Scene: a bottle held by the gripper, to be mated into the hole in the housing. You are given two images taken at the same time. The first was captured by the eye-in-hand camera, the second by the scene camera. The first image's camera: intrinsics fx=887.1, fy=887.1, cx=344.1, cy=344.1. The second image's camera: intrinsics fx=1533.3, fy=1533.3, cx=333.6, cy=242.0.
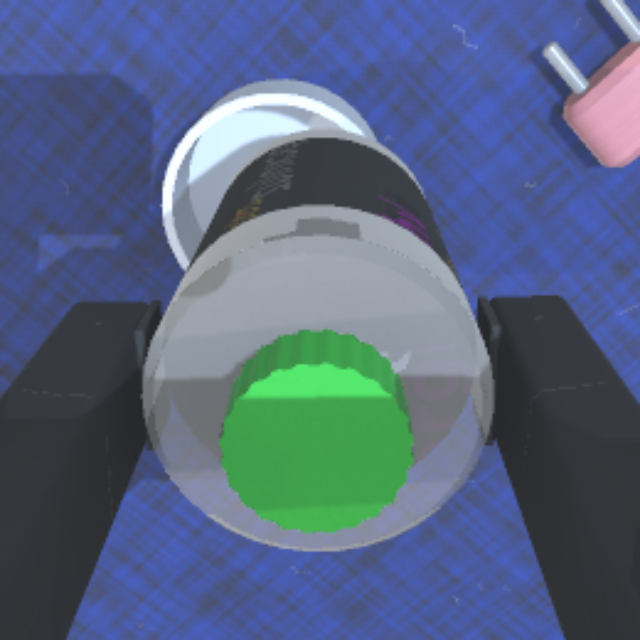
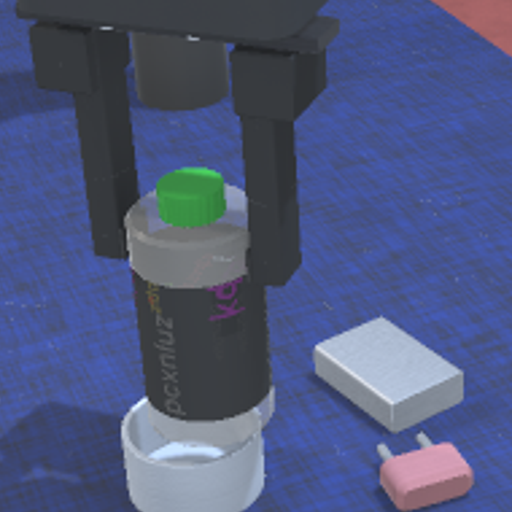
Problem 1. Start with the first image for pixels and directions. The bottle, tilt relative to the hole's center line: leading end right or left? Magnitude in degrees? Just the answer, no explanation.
0.0 degrees

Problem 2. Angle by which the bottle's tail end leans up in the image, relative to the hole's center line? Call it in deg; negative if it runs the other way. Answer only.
0.0

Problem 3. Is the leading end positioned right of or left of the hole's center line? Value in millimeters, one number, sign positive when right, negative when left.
+12.2

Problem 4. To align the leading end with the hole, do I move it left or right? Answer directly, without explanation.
left

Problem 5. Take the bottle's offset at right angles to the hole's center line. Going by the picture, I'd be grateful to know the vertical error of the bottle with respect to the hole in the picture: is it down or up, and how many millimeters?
Down, 3.1 mm
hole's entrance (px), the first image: (277, 212)
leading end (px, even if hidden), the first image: (324, 234)
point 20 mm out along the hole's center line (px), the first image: (272, 233)
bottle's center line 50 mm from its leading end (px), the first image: (322, 304)
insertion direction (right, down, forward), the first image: [-0.01, -0.38, 0.92]
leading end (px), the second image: (211, 412)
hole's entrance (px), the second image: (190, 423)
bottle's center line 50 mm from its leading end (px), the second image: (202, 311)
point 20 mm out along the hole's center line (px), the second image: (186, 384)
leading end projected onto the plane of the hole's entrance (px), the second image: (213, 433)
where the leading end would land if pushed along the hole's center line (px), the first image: (325, 223)
